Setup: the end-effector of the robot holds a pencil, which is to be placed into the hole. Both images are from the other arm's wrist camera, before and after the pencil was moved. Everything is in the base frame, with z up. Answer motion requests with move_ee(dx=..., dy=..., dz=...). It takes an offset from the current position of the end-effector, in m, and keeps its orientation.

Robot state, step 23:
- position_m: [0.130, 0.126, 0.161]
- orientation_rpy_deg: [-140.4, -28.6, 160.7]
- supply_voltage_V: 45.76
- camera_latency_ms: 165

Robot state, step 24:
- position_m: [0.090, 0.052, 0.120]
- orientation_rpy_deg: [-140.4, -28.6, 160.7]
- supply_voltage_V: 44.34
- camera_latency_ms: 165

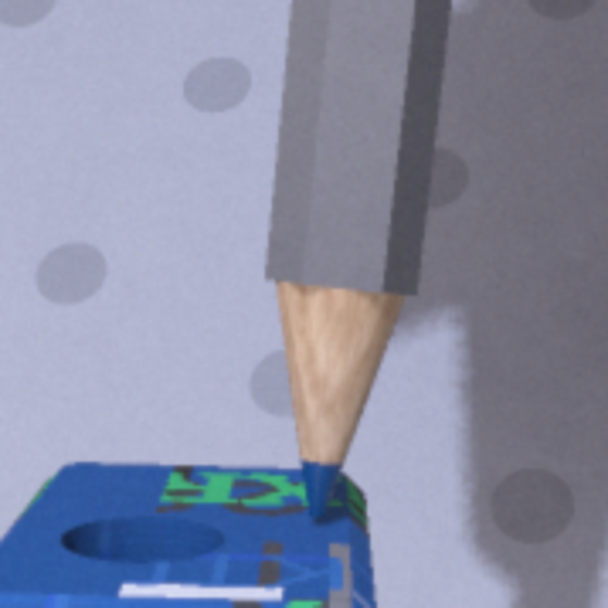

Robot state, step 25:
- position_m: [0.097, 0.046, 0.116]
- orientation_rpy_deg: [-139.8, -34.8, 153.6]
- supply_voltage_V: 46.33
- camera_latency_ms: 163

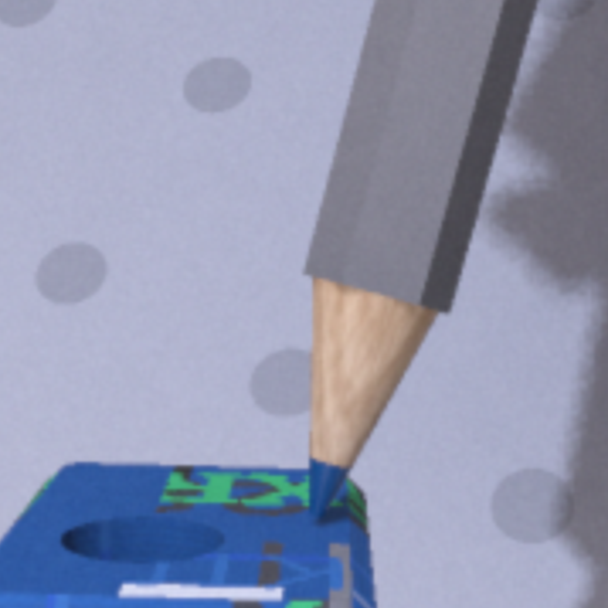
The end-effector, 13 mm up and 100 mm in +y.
move_ee(dx=0.000, dy=0.100, dz=0.013)
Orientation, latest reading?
[-139.8, -34.8, 153.6]
